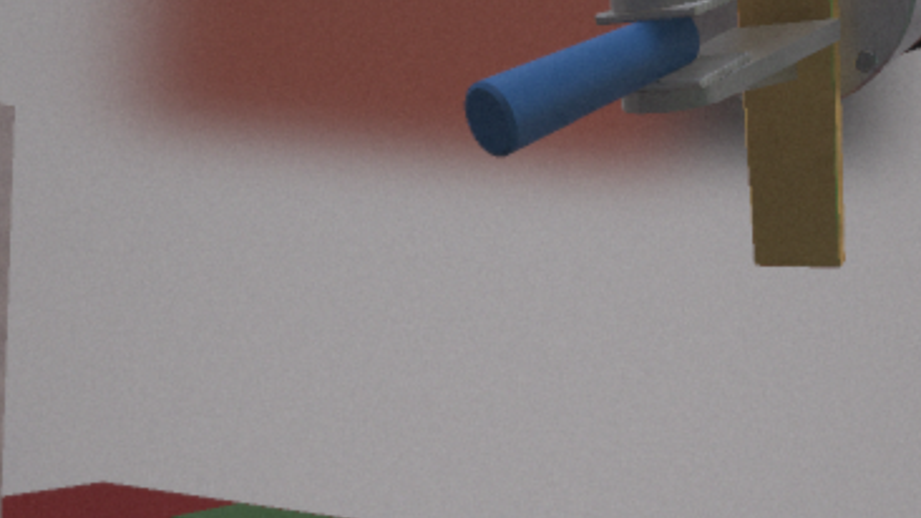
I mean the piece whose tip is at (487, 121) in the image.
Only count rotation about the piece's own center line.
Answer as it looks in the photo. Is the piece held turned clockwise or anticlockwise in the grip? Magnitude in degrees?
anticlockwise, 16°
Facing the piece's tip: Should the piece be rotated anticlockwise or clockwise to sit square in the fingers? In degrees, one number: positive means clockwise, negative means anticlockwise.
+16
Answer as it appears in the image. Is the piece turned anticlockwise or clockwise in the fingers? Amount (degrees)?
anticlockwise, 16°
